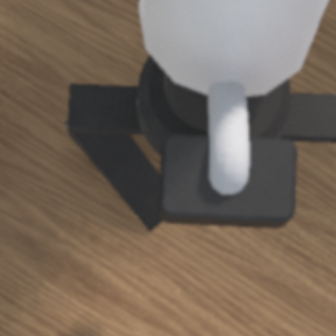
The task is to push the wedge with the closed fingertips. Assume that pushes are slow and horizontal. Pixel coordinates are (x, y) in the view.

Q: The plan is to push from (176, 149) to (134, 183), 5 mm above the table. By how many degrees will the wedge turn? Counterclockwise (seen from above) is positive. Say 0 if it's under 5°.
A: -29
